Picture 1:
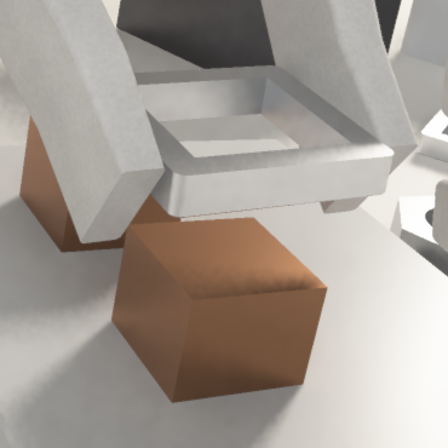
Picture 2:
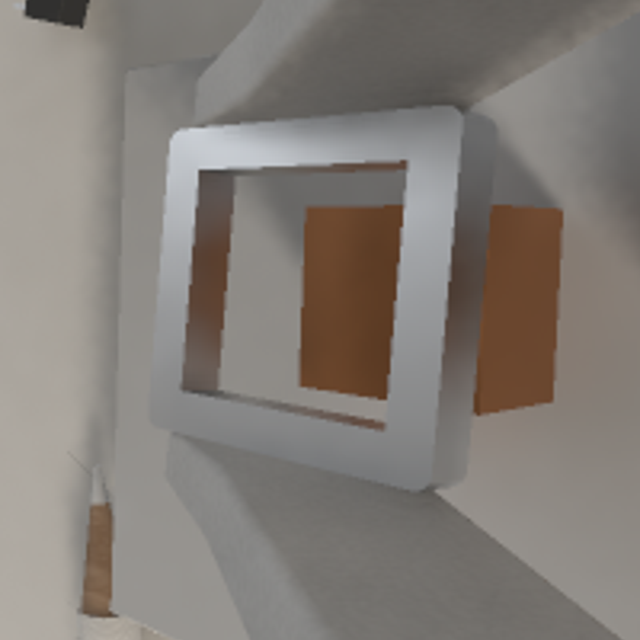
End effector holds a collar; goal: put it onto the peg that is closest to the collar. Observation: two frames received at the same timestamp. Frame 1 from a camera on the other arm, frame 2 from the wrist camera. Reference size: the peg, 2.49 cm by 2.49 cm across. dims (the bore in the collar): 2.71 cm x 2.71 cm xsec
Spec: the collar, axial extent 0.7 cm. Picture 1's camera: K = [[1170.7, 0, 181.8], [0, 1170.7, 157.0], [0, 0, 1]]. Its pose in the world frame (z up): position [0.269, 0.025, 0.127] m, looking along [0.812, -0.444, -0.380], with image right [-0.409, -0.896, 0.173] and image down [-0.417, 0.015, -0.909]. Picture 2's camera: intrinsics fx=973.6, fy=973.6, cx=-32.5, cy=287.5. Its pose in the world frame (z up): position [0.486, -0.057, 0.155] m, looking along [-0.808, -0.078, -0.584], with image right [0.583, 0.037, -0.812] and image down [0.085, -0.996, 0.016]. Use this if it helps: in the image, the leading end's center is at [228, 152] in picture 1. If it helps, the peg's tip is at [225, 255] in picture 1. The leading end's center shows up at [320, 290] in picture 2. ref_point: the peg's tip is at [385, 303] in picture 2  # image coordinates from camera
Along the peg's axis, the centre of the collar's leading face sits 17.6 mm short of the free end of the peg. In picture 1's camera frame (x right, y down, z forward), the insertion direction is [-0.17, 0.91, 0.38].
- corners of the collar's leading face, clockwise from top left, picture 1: [77, 114], [272, 100], [389, 194], [172, 220]
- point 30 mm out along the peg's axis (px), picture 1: [261, 86]
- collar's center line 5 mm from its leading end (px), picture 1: [232, 124]
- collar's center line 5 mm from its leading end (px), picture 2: [292, 288]
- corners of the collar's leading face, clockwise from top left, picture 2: [207, 137], [500, 114], [467, 490], [184, 423]
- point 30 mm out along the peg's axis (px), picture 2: [232, 310]
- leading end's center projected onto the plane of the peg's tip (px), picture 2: [404, 288]
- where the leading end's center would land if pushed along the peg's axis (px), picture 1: [208, 249]

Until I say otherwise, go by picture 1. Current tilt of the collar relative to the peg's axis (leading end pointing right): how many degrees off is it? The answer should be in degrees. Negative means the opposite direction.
3

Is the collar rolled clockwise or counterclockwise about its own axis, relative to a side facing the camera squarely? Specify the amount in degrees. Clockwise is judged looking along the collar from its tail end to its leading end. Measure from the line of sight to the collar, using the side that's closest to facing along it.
31° counterclockwise

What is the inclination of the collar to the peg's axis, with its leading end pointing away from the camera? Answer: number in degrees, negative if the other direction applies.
3

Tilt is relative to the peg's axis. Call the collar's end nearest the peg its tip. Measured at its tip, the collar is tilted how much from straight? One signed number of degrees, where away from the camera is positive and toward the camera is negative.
+3°

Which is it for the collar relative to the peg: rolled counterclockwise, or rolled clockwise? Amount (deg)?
0°

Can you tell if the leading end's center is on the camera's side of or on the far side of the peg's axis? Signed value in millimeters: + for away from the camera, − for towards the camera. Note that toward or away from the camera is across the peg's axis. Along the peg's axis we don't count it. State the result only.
0.9

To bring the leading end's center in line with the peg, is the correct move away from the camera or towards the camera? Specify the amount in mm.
0.9 mm towards
